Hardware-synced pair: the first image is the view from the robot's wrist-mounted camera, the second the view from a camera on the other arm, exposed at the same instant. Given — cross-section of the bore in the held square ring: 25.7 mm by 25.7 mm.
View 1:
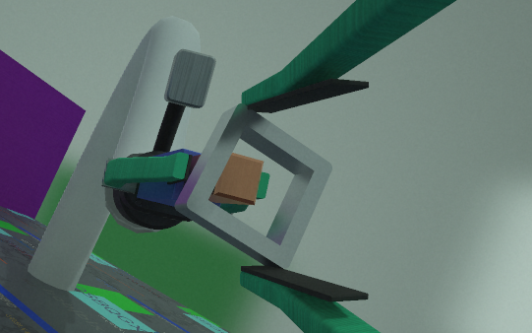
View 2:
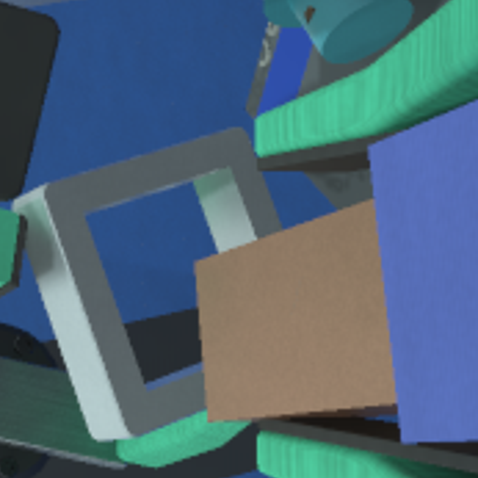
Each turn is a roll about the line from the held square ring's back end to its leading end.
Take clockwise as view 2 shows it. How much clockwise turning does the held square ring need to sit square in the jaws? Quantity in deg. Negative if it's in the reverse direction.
+31
